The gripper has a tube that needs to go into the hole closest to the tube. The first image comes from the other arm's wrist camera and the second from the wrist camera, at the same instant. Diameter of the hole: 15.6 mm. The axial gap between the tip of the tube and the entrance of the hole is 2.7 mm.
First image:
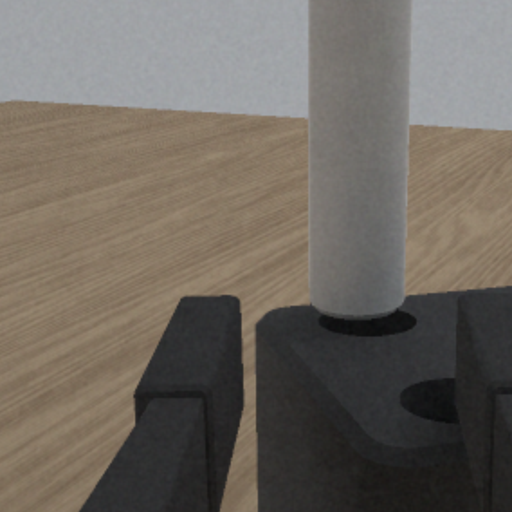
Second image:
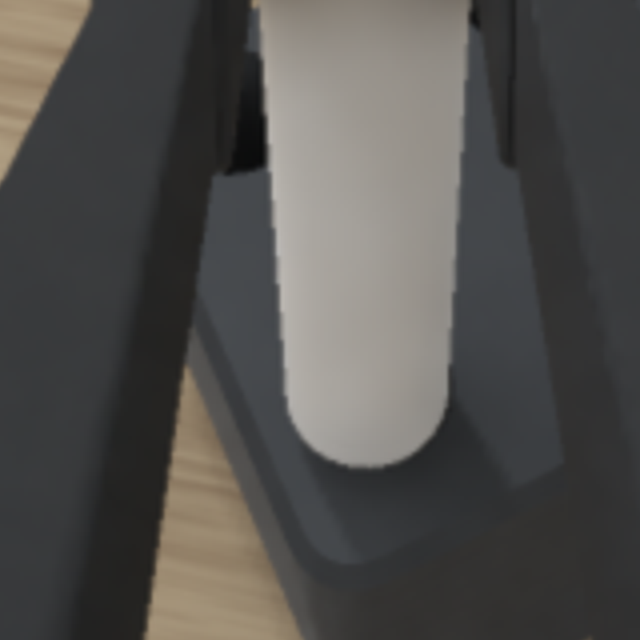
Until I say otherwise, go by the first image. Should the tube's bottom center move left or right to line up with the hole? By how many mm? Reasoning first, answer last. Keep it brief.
Bottom at (356, 303), hole at (367, 320)
Gap along the axis ≈ 2.7 mm
Pushed straight in, it lands at (356, 319)
Its miss has a component of 11.2 px left
Scale that way ≈ 6.33 px/mm
Offset = 11.2 / 6.33 = 1.8 mm
Answer: Right, 1.8 mm
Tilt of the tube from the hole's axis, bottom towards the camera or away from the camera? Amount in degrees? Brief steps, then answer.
If it were straight, the tube would be seen about 73° from end-on
It's seen about 69° from end-on
Its top leans 73 - 69 = 4° towards the camera, so its bottom points away from the camera
Answer: Away, 4°
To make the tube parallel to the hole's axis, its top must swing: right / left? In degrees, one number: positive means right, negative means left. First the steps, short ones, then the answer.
Bottom at (356, 303)
30 mm back along its center line: (359, 114)
If it were straight, that would be at (358, 111)
The difference has a component of 0.8 px right
At about 6.7 px/mm, that's 0.8 / 6.7 = 0.1 mm
Its top leans asin(0.1 / 30) = 0° that way
Answer: 0
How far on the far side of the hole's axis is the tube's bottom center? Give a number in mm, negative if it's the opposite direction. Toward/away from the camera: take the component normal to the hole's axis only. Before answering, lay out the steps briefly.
The first image: bottom at (356, 303), hole at (367, 320)
The second image: bottom at (367, 393), hole at (371, 387)
Let g be the gap along the axis, d the offset away from the first image's camera, and s the offset to the right in the first image
s ≈ -1.8 mm
In the first image it looks 2.7 mm out along the axis: 0.95 g + 0.31 d = 2.7
In the second image it looks -0.5 mm across the axis (right is positive): -1.0 d + 0.06 s = -0.5
Solving: g = 2.7 mm, d = 0.4 mm
Answer: 0.4
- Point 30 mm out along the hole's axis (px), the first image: (369, 130)
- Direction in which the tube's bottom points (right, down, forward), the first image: [-0.02, 0.95, 0.33]
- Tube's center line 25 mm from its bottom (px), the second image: (366, 255)
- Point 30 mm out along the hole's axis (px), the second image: (346, 225)
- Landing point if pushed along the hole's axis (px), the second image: (369, 406)
